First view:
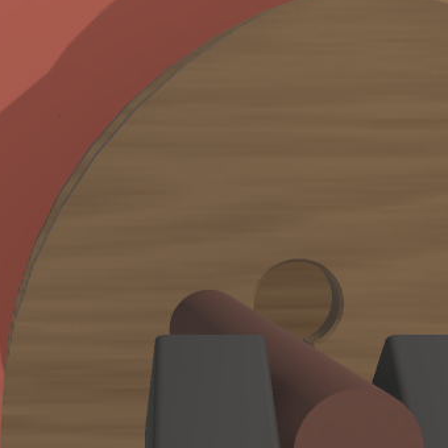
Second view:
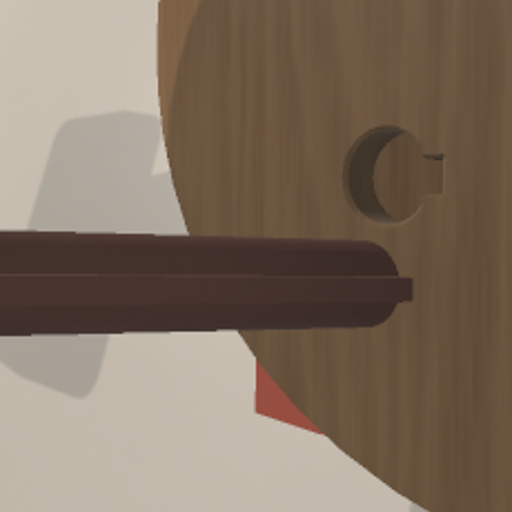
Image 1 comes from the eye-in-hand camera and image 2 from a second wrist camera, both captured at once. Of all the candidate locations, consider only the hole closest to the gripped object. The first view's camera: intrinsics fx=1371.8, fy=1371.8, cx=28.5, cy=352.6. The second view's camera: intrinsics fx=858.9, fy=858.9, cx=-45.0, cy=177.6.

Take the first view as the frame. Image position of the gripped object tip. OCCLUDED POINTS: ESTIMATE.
[208, 328]

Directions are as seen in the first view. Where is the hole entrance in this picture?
[297, 305]

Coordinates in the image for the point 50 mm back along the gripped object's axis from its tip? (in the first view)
[298, 403]

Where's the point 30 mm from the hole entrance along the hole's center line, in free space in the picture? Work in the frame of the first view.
[351, 348]

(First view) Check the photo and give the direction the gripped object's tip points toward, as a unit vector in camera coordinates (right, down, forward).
[-0.03, -0.15, 0.99]

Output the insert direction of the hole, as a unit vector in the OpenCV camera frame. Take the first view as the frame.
[0.00, -0.19, 0.98]

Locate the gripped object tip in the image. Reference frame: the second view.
[362, 283]

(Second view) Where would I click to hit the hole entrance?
[384, 176]

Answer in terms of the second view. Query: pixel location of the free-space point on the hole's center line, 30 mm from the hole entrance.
[177, 170]

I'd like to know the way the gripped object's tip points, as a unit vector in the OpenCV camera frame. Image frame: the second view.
[0.92, 0.05, 0.38]

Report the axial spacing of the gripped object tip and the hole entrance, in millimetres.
5.7 mm

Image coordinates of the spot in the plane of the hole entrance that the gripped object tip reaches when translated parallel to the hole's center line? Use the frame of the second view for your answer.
[398, 282]

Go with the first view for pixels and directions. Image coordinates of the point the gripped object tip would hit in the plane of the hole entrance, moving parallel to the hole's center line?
[202, 320]

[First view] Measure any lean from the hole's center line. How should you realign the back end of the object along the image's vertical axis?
Tilt it down

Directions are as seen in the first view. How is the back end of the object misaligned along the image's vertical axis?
Tilted up

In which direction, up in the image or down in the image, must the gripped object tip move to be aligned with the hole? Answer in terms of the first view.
up

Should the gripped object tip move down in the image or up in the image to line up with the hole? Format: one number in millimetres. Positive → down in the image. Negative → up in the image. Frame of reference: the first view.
-2.0

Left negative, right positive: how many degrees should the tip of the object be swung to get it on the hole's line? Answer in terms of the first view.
2°

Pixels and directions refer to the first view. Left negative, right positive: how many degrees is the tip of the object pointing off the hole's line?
-2°

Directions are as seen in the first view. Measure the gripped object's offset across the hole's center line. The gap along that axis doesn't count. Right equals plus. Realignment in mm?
12.0 mm
